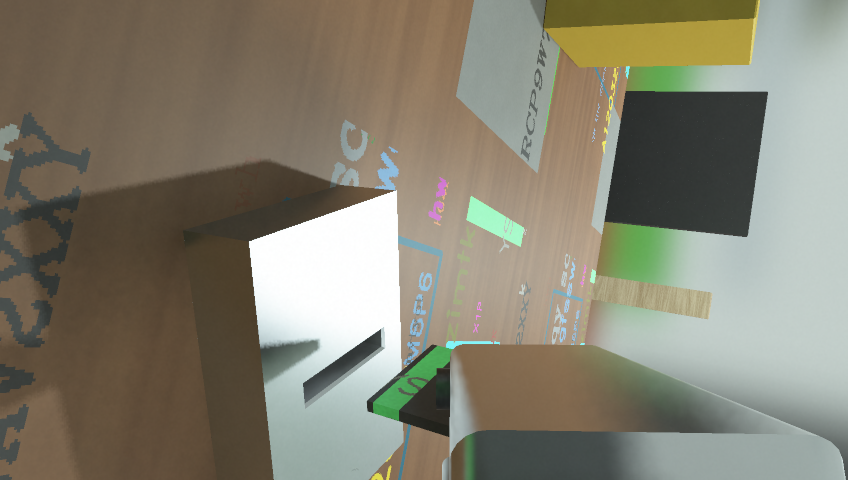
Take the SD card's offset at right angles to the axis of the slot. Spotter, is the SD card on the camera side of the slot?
Yes
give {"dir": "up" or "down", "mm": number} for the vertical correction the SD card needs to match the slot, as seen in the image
{"dir": "down", "mm": 0.7}
